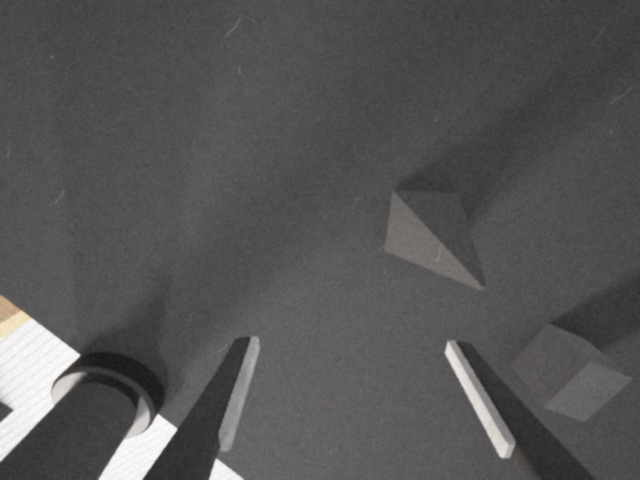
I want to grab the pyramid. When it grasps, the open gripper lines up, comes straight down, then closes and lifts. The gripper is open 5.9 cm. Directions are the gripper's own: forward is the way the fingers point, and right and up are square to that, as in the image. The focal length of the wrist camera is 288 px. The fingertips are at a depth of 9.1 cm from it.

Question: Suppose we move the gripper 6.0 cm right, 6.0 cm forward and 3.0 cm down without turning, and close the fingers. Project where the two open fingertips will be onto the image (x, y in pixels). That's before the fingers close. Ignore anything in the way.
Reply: [394, 311] and [502, 313]

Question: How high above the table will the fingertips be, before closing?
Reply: 6.4 cm

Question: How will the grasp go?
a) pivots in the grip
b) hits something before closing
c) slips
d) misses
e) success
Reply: d

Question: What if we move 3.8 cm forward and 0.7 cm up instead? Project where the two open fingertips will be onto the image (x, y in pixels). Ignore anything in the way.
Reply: [276, 267] and [414, 269]

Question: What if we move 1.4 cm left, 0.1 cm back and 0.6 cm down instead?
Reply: [217, 359] and [400, 363]

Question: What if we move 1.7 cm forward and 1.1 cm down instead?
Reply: [270, 334] and [423, 337]
